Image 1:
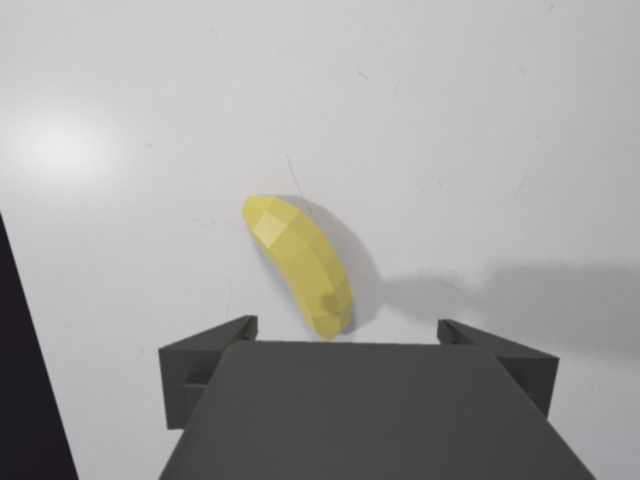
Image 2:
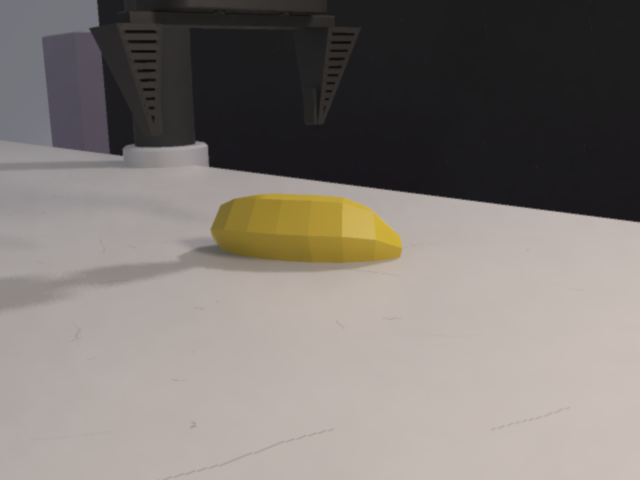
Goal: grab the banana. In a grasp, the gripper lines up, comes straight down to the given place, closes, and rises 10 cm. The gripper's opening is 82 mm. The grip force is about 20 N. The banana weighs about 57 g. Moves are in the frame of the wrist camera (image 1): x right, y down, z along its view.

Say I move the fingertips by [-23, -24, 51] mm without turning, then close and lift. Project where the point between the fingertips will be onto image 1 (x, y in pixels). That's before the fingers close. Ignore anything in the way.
[302, 266]

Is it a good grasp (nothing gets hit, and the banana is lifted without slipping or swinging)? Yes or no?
Yes
